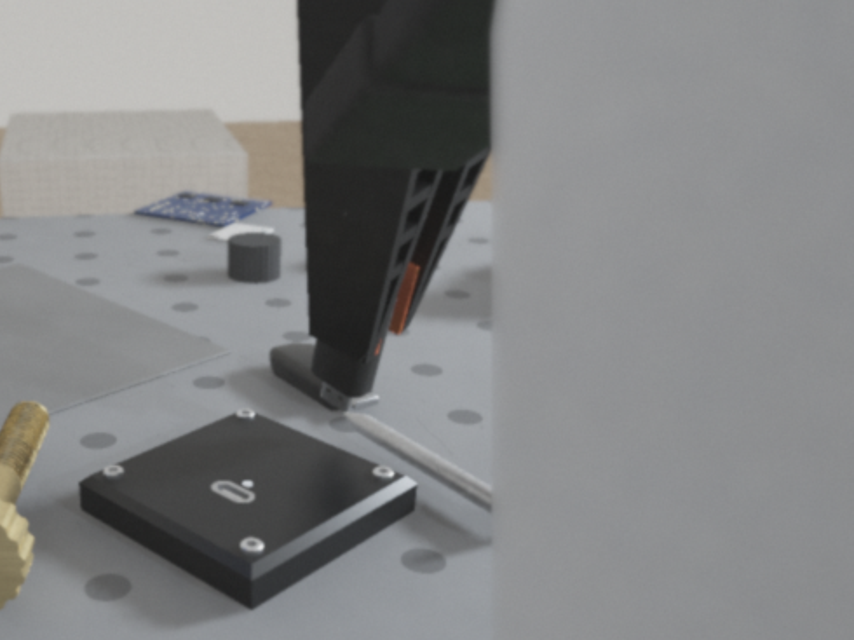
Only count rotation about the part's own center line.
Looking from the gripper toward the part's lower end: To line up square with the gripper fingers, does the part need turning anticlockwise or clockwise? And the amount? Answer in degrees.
anticlockwise, 7°
